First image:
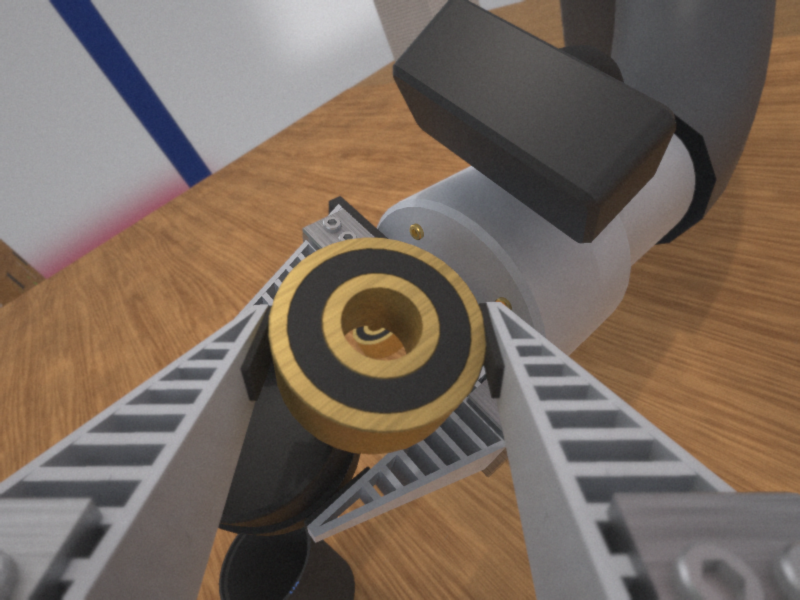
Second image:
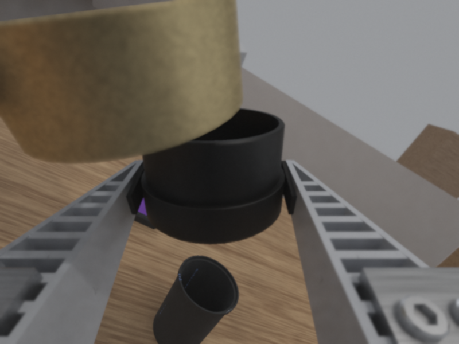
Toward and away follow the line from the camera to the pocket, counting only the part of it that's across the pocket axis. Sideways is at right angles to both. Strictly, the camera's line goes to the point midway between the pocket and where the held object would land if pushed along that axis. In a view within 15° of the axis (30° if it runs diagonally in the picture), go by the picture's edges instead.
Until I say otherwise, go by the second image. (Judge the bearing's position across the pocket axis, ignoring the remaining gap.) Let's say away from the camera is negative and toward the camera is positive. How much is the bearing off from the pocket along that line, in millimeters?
+23.8 mm

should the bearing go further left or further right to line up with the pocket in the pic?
further right

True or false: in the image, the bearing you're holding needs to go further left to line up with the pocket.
False

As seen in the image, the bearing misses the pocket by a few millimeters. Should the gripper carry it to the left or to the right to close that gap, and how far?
To the right, 16.0 mm

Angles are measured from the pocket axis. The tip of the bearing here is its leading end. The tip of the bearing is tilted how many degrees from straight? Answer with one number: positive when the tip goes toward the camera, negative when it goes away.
-8°

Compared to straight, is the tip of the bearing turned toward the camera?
No

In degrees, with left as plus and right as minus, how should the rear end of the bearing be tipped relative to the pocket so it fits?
-7°

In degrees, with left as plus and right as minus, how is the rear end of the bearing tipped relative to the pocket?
+7°
